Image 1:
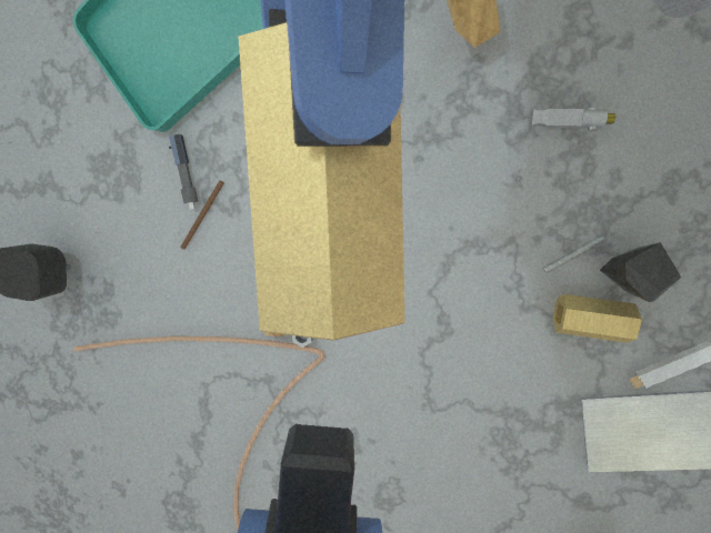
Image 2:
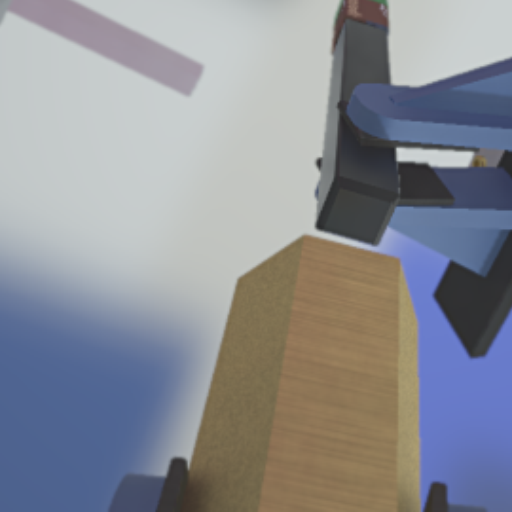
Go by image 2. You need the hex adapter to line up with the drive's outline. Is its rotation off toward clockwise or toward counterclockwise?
It's off toward counterclockwise.
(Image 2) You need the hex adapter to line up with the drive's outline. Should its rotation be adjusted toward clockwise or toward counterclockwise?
It should be adjusted toward clockwise.
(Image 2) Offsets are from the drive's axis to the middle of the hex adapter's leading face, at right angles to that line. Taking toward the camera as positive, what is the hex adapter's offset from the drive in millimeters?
1 mm
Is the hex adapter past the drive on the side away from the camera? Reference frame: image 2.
No
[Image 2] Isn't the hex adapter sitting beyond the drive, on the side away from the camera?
No
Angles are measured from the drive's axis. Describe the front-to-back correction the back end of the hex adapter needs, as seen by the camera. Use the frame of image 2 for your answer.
Leaning toward the camera
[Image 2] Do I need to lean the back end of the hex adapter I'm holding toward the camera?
Yes.
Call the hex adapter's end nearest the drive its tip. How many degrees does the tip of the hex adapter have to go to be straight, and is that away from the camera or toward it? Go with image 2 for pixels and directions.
8°, away from the camera
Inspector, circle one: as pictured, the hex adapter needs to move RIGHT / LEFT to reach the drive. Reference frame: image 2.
Right
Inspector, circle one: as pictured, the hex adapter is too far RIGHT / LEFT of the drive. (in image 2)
Left
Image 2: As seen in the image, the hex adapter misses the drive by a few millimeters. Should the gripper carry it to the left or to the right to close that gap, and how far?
To the right, 4 mm
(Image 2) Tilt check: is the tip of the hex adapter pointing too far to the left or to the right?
right
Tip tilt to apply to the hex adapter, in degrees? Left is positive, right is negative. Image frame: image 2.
+2°
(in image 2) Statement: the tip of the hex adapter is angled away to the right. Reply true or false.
true
